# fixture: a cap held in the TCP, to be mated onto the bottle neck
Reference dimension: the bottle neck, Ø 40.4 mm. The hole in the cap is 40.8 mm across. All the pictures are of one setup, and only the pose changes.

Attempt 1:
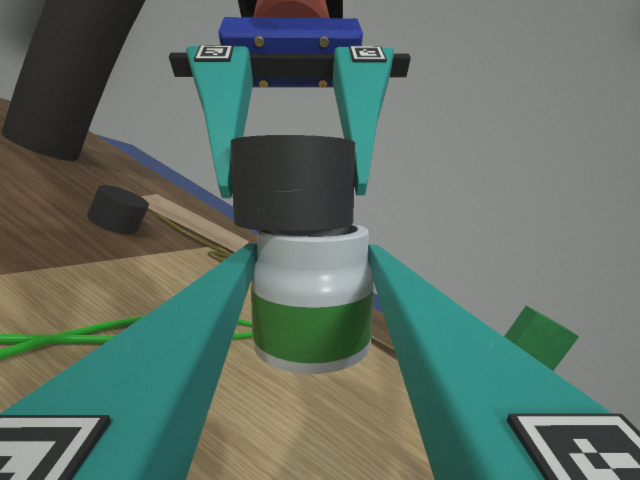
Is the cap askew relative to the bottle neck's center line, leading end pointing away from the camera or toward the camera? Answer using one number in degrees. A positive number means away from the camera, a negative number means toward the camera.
-1.6
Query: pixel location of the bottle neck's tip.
[313, 227]

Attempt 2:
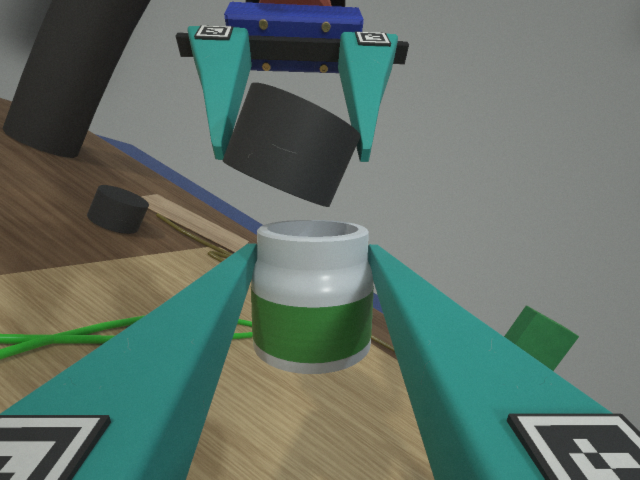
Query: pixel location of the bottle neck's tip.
[313, 227]

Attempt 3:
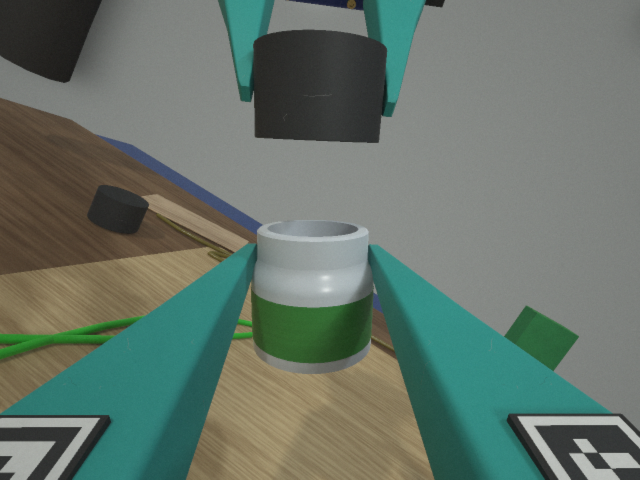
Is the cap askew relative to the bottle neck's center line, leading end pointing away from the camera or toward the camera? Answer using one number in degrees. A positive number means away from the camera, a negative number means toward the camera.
5.2
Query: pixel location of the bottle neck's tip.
[313, 227]

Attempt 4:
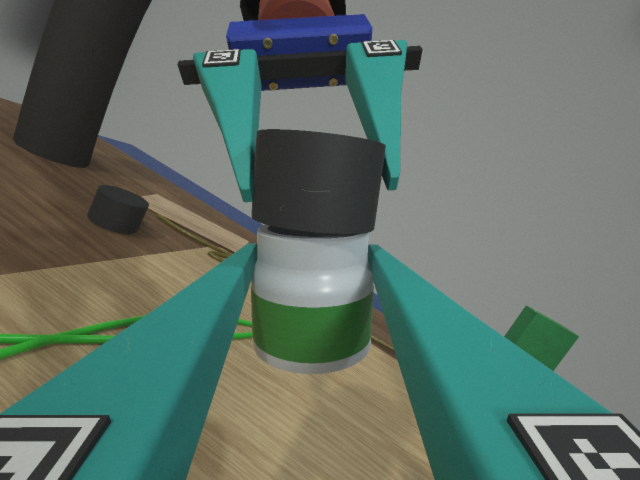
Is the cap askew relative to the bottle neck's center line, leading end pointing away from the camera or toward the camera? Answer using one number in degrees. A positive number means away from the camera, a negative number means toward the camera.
-0.4
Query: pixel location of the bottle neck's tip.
[313, 227]

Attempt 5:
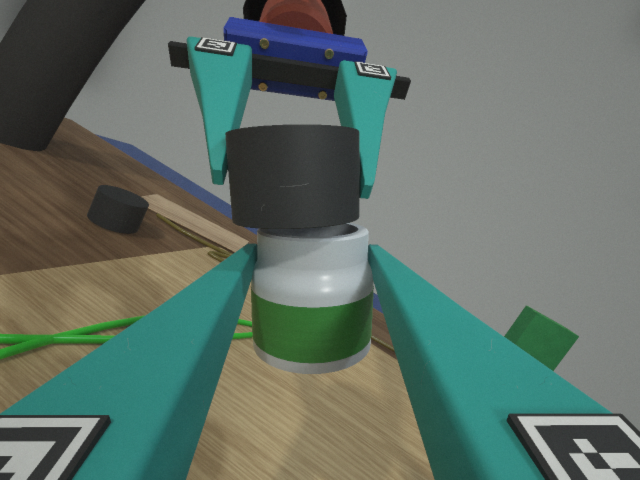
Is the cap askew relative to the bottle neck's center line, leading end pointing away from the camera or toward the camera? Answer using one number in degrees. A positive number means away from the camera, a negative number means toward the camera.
-0.5
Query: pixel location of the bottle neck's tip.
[313, 227]

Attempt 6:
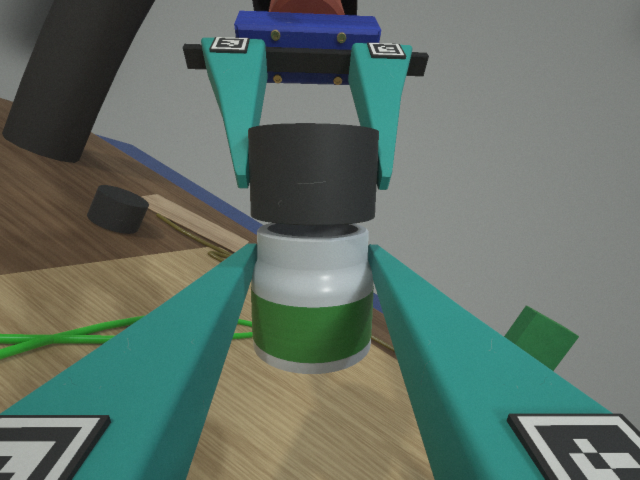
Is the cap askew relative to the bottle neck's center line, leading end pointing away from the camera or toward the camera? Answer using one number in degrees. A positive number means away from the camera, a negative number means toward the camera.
0.0
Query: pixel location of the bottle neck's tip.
[313, 227]

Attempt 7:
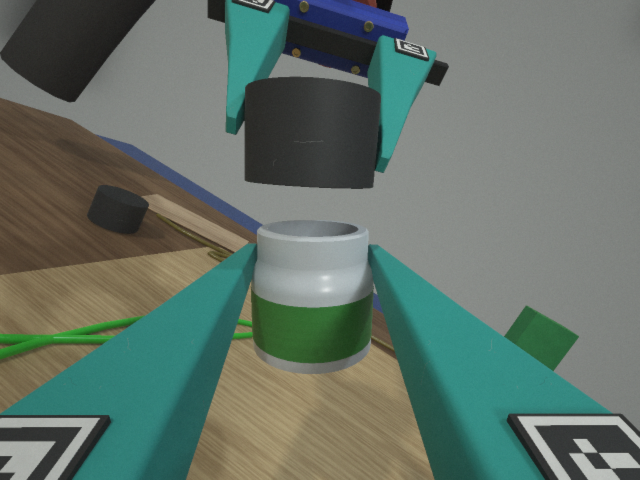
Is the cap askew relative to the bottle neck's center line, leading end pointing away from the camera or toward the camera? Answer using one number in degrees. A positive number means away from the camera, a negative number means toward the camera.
0.1
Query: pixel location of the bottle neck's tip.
[313, 227]
